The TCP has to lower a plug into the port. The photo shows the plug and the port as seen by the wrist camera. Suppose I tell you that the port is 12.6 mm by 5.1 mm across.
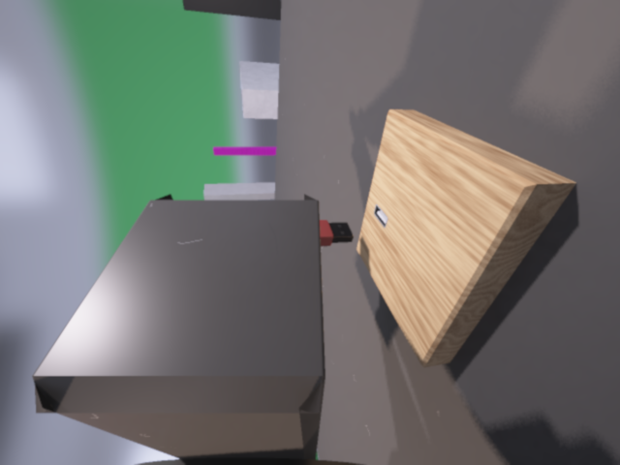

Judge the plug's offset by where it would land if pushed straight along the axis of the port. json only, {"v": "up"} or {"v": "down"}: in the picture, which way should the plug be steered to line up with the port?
{"v": "up"}

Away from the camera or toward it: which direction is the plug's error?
Away from the camera.

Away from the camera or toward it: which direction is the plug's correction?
Toward the camera.

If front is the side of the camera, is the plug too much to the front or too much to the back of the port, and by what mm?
Too much to the back, 19.8 mm.
